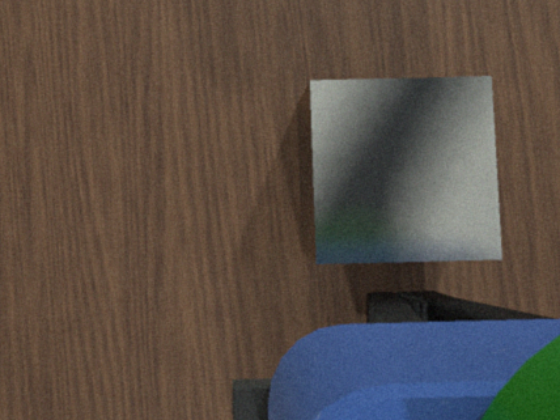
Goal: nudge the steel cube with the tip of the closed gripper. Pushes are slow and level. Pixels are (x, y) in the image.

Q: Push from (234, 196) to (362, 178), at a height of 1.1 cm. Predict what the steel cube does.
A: It slides along with almost no turn.
